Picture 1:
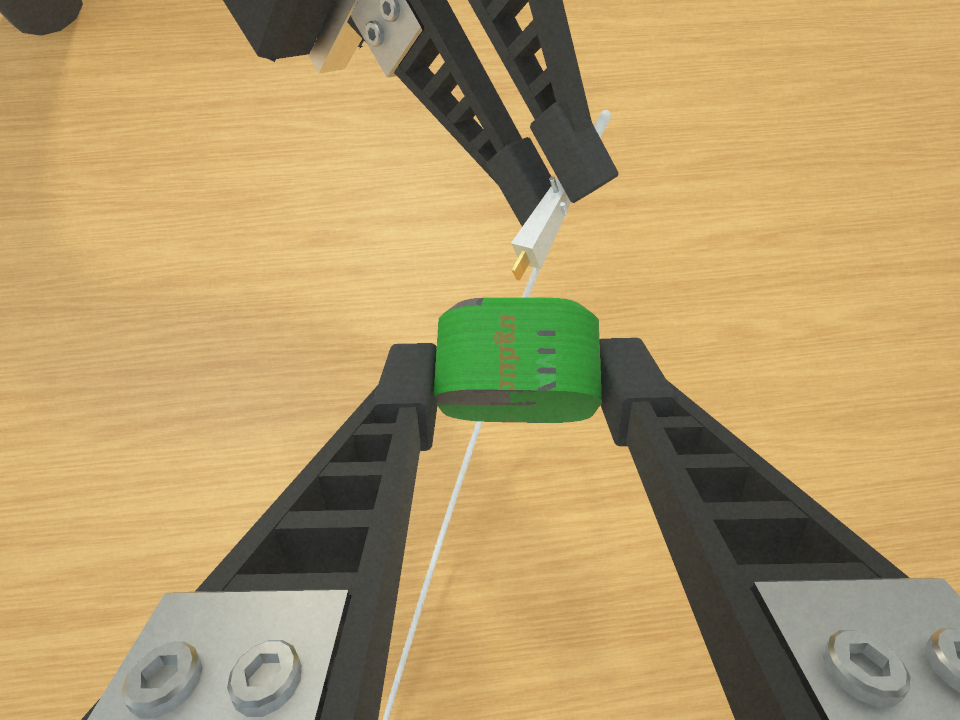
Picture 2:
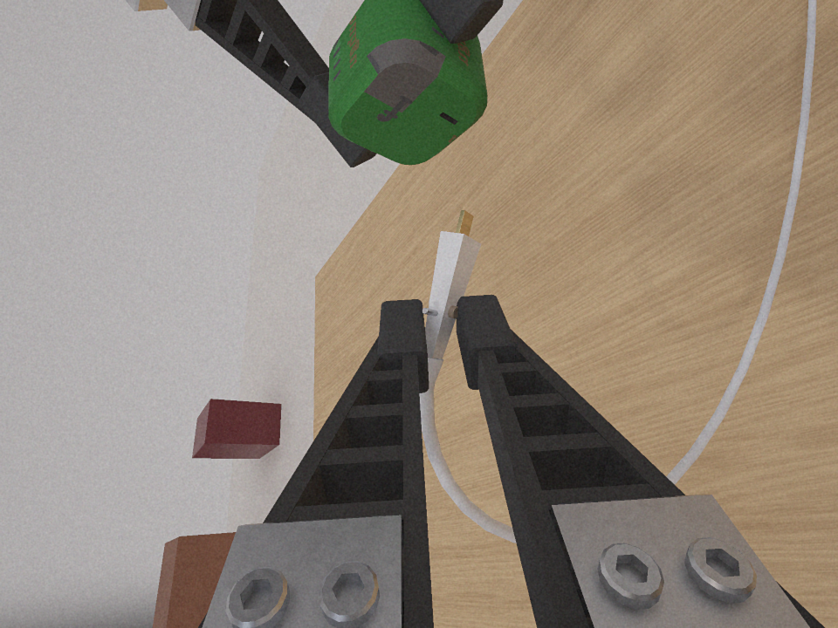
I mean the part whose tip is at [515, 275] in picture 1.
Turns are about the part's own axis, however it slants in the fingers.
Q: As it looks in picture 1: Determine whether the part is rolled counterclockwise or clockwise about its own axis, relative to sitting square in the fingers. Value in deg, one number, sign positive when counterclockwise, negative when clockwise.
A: -35.0
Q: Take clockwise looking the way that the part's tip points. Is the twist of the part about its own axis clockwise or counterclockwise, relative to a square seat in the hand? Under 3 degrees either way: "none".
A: counterclockwise
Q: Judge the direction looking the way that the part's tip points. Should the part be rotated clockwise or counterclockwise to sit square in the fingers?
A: clockwise
